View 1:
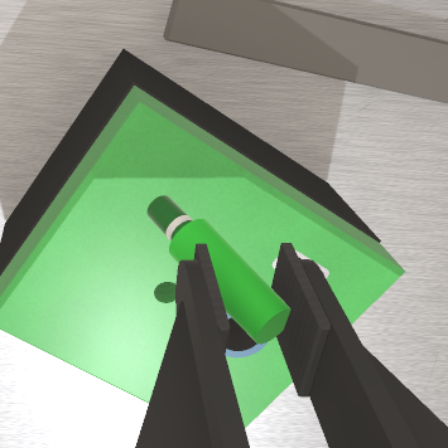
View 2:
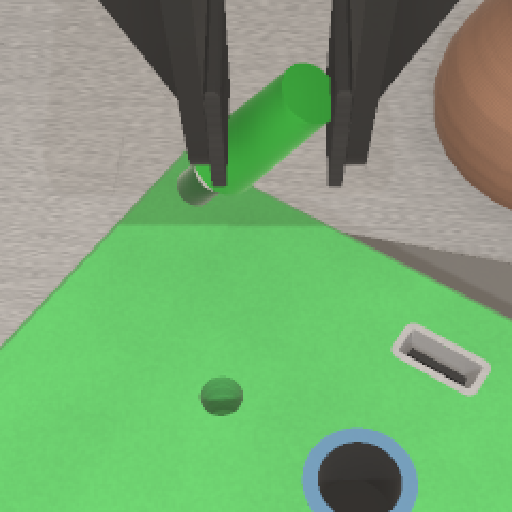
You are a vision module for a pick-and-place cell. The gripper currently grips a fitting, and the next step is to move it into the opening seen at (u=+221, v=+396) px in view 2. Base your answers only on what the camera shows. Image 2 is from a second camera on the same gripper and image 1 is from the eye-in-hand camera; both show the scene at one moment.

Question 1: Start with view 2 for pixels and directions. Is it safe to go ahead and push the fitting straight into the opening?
Not yet. Tilt the fitting's tail end 27° left and 20° farther from the camera, pivoting on its tip. Shift the fitting 1 mm right and 31 mm closer to the camera. Then slide it straight in.
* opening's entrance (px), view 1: (166, 292)
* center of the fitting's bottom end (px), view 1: (158, 206)
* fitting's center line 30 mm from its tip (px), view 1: (252, 303)
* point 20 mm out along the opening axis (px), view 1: (178, 344)
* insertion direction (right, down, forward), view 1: [-0.01, -0.40, 0.91]
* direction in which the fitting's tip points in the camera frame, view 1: [-0.50, -0.56, 0.66]
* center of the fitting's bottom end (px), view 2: (194, 188)
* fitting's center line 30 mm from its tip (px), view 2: (288, 111)
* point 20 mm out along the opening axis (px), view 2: (215, 327)
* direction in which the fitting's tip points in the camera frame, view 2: [-0.46, 0.27, 0.85]
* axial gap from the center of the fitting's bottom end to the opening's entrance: 12 mm
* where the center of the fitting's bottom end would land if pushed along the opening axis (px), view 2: (198, 232)
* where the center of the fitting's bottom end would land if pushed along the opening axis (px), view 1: (152, 183)

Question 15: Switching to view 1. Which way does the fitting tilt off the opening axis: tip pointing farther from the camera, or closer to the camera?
closer

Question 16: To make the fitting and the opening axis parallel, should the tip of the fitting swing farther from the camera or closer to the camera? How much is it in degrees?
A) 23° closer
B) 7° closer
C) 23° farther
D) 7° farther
C
